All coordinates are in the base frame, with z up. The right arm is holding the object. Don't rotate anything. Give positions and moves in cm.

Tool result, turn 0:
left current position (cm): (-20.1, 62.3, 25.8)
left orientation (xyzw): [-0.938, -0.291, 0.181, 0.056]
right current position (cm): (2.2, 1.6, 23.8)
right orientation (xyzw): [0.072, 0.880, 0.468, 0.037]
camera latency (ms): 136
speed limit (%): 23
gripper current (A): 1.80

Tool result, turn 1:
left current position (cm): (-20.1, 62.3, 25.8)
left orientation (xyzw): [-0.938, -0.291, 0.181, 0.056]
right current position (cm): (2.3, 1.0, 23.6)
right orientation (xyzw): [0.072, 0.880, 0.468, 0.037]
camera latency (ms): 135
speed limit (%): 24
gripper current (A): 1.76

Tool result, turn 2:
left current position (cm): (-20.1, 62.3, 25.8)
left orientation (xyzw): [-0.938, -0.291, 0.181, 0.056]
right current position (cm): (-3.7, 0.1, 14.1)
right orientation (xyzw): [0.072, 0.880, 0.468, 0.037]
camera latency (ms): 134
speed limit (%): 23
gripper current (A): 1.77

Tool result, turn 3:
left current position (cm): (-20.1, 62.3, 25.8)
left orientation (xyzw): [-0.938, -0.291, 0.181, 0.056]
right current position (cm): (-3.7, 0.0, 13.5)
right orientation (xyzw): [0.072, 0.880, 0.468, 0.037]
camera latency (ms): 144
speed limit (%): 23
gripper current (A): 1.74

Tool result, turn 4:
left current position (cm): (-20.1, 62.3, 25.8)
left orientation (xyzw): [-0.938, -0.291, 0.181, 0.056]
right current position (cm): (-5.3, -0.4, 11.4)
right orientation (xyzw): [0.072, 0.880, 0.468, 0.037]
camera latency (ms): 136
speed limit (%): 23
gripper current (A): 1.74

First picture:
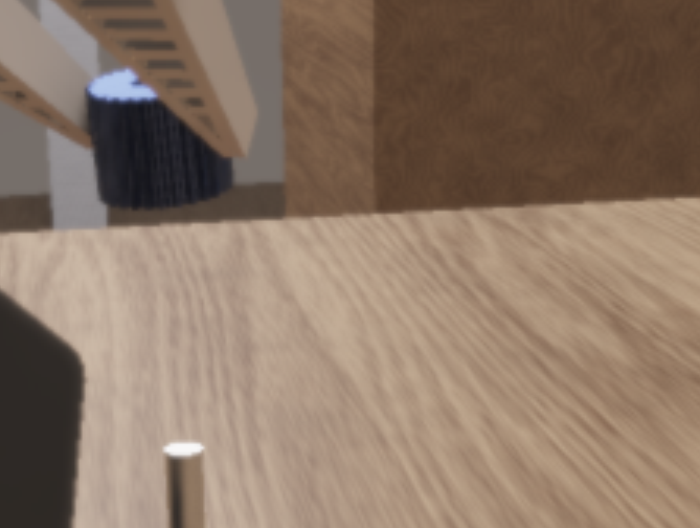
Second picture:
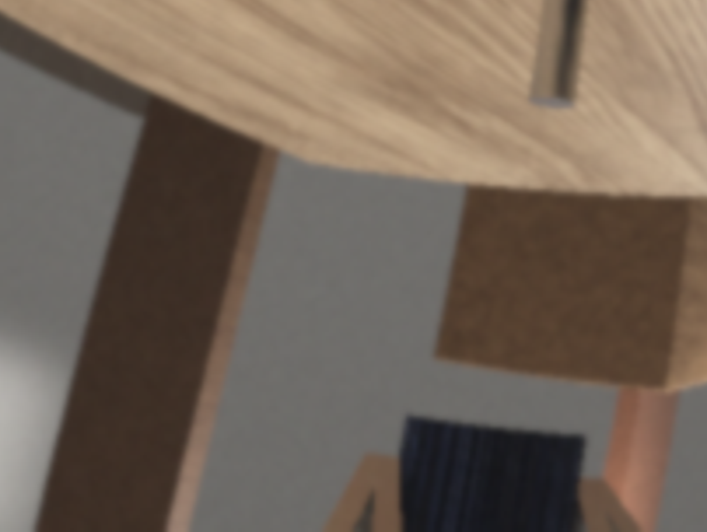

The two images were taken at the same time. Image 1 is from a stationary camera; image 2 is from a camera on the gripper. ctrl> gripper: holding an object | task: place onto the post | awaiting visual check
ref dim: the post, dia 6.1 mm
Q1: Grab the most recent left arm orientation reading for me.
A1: [-0.938, -0.291, 0.181, 0.056]

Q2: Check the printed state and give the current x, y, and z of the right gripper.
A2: (-5.3, -0.4, 11.4)

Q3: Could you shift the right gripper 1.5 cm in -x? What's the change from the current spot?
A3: (-1.5, 0.0, 0.0)
